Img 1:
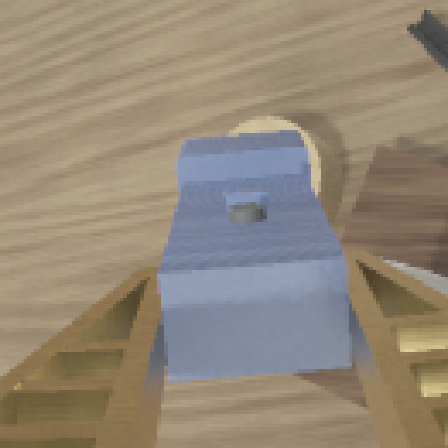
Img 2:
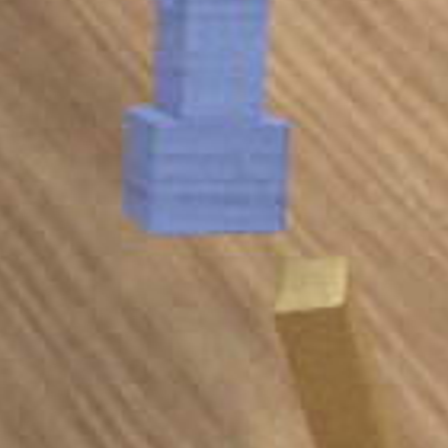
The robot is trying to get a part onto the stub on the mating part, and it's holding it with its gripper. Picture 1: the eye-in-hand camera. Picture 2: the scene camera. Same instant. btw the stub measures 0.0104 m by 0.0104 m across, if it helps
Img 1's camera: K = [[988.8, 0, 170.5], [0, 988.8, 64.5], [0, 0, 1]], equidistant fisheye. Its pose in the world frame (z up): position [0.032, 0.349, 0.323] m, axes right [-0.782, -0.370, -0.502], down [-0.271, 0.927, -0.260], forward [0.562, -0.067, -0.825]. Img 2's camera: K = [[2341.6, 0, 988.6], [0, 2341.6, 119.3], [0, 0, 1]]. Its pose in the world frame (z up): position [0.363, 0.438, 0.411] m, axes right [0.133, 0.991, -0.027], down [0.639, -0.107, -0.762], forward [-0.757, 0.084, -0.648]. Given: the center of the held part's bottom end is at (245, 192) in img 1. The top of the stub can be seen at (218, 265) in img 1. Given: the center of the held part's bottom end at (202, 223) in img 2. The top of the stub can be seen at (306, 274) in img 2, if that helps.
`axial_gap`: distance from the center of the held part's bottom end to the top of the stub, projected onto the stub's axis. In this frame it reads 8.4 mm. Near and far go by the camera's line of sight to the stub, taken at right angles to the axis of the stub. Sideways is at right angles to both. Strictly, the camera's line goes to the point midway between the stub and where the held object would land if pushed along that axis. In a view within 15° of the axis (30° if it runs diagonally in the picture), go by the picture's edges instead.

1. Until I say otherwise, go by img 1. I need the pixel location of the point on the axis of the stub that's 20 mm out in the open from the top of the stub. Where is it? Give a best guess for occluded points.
(156, 253)
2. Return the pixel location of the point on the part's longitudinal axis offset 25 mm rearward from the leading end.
(249, 233)
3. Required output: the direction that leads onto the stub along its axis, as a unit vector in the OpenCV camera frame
[0.50, 0.26, 0.82]
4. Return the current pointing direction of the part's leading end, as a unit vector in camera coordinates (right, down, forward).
[0.06, -0.09, 0.99]
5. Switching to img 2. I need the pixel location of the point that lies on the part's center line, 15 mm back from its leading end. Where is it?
(206, 119)
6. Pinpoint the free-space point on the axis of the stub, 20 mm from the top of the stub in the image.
(275, 171)
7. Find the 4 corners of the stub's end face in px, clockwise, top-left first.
(281, 258), (335, 252), (331, 290), (276, 296)
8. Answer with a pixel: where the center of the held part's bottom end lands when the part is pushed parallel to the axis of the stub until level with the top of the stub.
(217, 265)
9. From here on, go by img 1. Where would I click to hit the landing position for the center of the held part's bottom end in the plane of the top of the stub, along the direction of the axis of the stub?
(268, 200)
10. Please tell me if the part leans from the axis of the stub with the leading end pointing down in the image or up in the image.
Up
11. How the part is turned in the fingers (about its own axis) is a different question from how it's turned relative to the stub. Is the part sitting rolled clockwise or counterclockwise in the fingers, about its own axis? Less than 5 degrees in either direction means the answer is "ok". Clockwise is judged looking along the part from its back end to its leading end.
ok
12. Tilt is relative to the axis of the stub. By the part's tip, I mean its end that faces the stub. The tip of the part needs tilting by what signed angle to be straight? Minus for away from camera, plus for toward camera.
+32°
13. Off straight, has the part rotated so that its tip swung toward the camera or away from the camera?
Away from the camera
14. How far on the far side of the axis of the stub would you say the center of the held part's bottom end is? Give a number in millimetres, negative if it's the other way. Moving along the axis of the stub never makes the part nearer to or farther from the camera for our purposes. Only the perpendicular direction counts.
-6
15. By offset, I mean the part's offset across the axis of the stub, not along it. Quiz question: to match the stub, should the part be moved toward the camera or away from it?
Away from it
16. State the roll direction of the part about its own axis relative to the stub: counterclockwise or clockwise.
Counterclockwise
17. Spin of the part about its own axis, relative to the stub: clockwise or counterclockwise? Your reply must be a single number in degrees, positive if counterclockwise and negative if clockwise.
24
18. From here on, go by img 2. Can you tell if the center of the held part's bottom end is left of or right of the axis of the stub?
Left
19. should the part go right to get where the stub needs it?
yes
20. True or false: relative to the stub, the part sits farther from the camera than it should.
True
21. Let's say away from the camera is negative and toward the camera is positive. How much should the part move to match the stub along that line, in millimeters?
+8 mm
